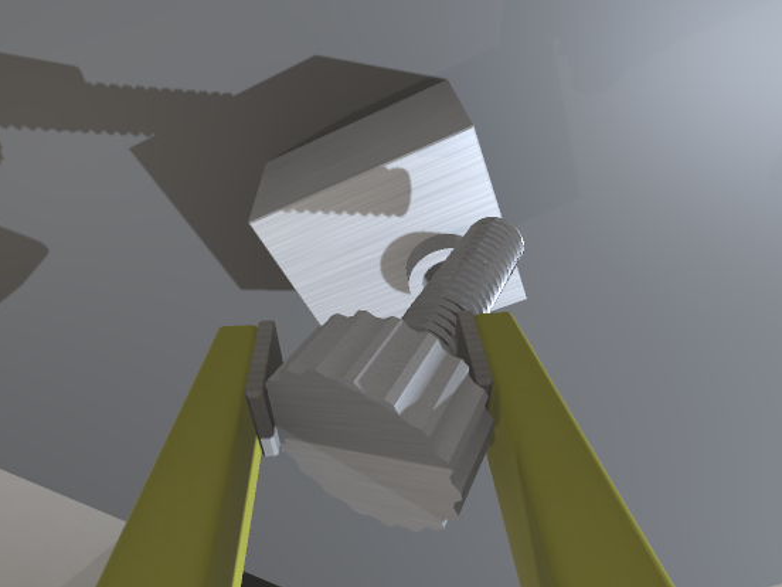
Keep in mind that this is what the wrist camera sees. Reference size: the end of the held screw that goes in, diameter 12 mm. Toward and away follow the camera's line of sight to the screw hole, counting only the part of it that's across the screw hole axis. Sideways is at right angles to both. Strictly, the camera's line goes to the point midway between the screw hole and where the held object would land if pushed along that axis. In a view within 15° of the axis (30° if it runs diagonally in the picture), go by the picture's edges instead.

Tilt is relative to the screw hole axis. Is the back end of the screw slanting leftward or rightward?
It slants leftward.
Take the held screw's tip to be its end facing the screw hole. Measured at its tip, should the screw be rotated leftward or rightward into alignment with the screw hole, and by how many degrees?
Leftward, 30°
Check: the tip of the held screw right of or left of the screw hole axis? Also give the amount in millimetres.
Right, 12.5 mm
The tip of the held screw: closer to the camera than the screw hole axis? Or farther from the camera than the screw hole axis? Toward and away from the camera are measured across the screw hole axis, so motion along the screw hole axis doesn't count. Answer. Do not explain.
Closer
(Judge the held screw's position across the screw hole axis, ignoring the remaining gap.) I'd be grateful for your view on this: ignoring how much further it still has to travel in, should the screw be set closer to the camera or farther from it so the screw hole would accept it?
farther
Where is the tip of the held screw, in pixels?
(495, 241)
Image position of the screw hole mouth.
(447, 281)
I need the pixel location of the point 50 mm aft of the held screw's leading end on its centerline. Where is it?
(375, 423)
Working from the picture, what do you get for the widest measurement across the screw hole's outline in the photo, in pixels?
51 px
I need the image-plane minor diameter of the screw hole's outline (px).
40 px
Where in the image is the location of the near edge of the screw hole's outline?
(440, 262)
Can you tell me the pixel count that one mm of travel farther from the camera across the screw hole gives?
3.3
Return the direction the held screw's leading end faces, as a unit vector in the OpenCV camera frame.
[0.48, -0.57, 0.67]
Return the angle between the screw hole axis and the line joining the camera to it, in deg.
38°
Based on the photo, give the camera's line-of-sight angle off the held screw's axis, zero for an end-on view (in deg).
34°
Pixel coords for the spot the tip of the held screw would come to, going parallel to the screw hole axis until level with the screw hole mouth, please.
(484, 216)
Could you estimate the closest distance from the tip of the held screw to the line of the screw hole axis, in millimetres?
18.6 mm
